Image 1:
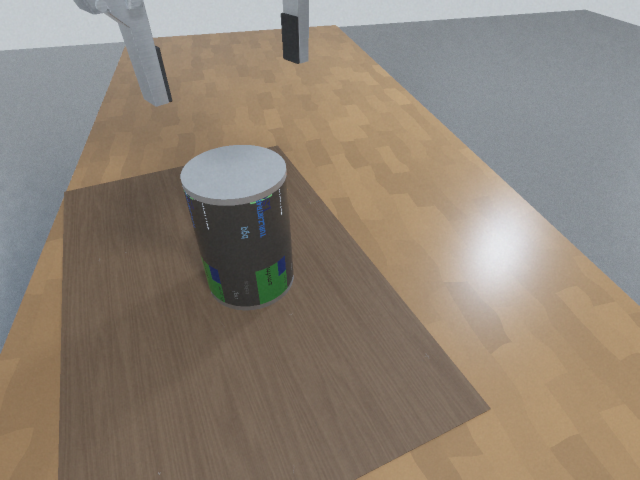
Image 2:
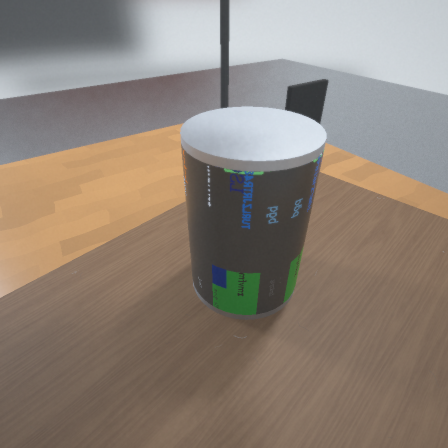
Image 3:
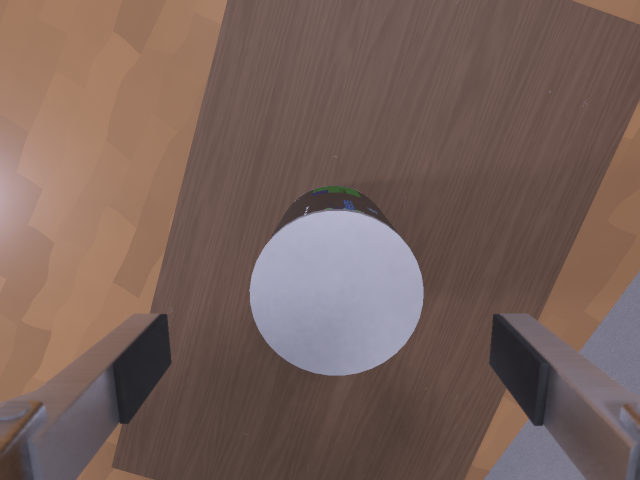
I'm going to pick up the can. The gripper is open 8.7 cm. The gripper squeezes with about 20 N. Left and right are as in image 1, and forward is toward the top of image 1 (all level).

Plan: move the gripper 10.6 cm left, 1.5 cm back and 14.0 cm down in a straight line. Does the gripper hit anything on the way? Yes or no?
Yes
